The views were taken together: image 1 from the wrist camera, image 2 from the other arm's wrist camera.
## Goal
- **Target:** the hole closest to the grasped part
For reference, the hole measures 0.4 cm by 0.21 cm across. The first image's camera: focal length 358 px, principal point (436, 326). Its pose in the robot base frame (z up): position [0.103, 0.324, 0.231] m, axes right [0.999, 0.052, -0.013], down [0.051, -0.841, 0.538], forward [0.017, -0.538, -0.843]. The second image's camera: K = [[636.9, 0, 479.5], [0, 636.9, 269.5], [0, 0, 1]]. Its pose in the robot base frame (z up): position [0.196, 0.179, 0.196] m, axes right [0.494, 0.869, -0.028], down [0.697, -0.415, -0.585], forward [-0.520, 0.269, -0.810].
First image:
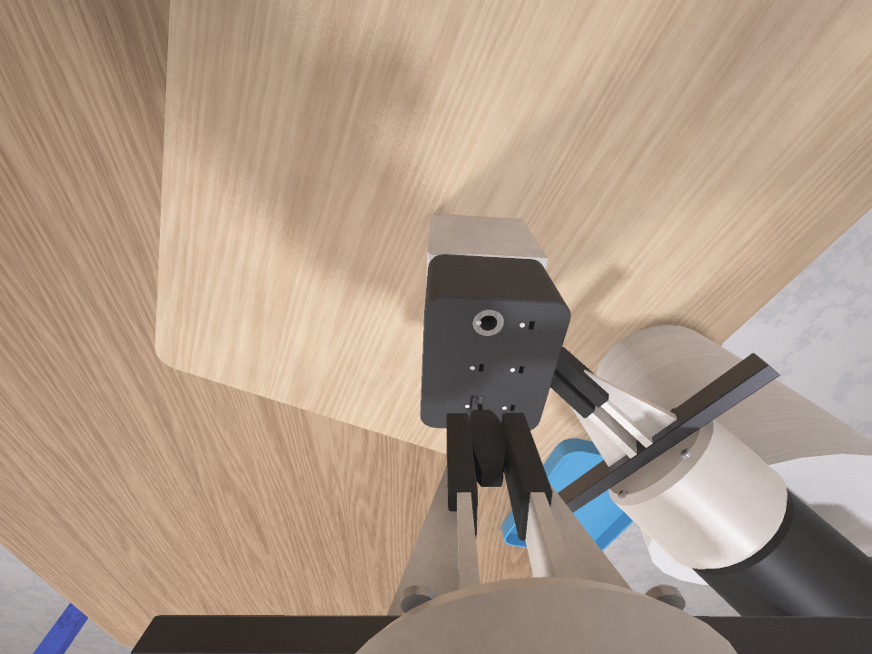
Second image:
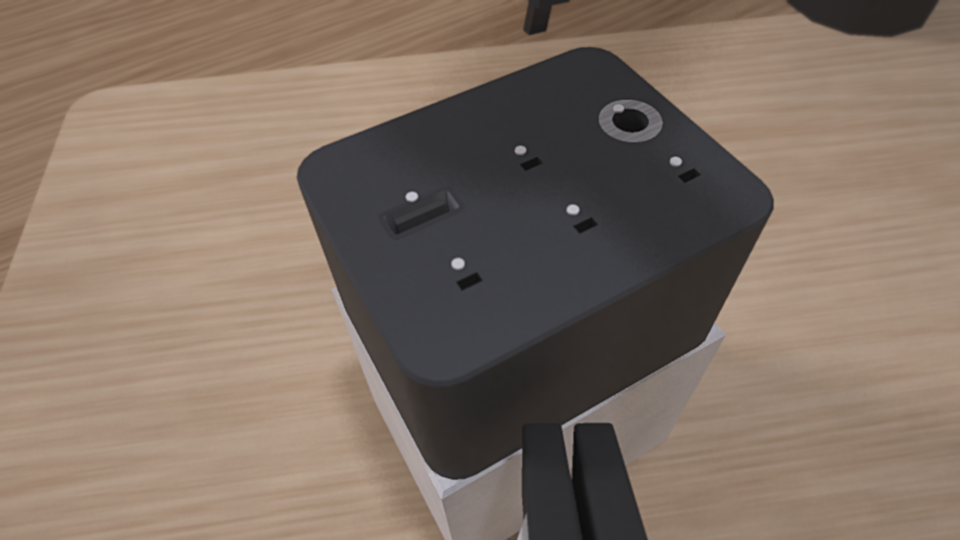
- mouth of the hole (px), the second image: (531, 163)
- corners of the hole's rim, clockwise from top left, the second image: (519, 164), (537, 156), (543, 163), (525, 171)
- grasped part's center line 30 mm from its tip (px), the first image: (489, 467)
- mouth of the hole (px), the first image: (481, 367)
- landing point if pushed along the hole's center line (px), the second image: (529, 150)
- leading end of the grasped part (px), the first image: (479, 407)
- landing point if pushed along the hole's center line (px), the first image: (474, 364)
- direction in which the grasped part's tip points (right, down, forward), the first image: [0.01, -0.37, 0.93]
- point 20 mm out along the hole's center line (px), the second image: (536, 73)
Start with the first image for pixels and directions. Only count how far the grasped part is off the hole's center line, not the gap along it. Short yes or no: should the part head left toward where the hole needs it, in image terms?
No
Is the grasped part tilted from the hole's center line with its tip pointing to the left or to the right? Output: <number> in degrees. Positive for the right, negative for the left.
-2
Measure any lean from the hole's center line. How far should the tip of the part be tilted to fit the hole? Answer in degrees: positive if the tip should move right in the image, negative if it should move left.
+2°
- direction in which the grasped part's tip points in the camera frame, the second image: [-0.13, 0.66, 0.74]
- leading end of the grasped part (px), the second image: (534, 31)
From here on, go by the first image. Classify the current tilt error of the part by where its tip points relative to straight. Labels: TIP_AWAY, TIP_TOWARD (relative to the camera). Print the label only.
TIP_AWAY
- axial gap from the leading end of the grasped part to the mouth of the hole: 25 mm
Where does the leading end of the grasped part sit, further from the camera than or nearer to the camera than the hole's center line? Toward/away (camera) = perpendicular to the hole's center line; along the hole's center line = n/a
nearer
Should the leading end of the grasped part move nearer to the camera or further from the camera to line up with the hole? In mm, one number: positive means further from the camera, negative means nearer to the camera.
2
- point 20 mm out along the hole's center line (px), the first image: (486, 401)
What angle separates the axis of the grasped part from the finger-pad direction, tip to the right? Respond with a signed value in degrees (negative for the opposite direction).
0
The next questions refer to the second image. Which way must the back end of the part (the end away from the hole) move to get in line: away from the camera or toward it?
Toward it
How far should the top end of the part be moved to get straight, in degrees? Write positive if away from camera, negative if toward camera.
-7°
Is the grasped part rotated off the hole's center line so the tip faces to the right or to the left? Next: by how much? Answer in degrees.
left, 9°
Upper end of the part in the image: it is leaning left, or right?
right
